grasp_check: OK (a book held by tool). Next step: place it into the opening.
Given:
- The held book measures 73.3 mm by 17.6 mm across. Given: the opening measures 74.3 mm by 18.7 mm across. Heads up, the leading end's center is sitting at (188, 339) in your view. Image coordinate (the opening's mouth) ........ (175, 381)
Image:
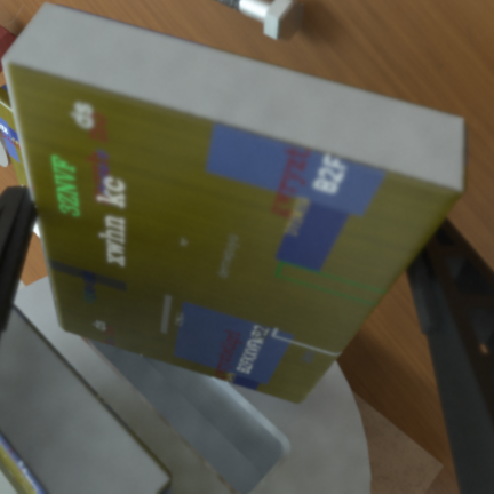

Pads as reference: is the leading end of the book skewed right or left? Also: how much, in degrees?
7 degrees left
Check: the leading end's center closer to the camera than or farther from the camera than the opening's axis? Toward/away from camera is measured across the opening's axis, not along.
farther
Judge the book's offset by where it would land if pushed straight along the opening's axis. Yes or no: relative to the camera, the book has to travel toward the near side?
Yes
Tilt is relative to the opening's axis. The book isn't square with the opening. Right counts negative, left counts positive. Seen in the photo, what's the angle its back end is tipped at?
-5°
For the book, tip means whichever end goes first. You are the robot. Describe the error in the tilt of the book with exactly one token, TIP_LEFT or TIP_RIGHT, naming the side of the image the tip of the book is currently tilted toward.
TIP_LEFT
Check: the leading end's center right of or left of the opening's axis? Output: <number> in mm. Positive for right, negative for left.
4.4
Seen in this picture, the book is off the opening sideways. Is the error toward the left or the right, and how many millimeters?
Toward the right, 4.4 mm
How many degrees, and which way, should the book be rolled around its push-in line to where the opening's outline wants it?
30° clockwise.
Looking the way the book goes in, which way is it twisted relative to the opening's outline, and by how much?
Counterclockwise, 30°
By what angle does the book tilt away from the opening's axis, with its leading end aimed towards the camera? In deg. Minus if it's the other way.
-7
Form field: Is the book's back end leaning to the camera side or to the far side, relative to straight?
The back end leans 7° to the camera side.
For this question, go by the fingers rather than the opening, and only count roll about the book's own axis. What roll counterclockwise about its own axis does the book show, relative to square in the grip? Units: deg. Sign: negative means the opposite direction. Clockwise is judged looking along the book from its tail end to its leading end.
-15
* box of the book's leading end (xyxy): [59, 280, 313, 404]
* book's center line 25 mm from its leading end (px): (196, 301)
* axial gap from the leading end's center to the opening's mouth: 14.6 mm
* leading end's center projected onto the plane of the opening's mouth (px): (188, 363)
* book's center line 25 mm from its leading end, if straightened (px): (187, 291)
